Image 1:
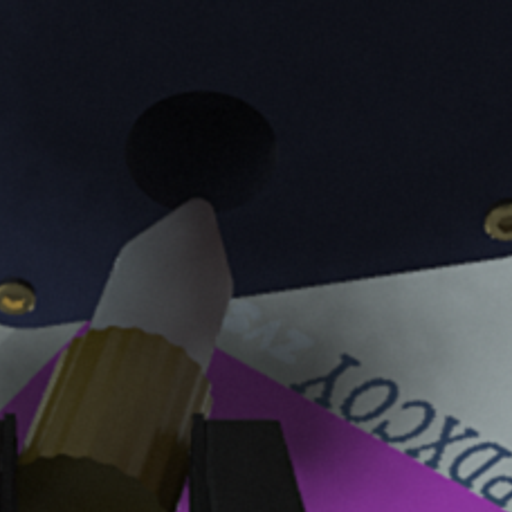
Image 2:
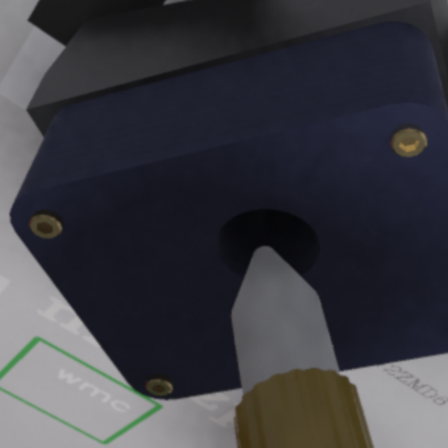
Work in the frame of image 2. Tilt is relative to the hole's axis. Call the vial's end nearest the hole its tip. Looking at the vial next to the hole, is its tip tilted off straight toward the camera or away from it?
Its tip is tilted off away from the camera.
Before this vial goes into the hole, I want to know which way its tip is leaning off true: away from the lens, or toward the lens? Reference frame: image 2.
Away from the lens
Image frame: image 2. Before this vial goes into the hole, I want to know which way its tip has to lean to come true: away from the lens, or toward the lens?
Toward the lens
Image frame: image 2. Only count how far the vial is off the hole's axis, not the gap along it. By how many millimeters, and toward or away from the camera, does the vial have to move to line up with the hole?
3.1 mm away from the camera.
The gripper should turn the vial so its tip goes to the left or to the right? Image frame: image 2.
So the tip goes to the right.
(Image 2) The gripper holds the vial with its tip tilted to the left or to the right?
The tip is tilted to the left.
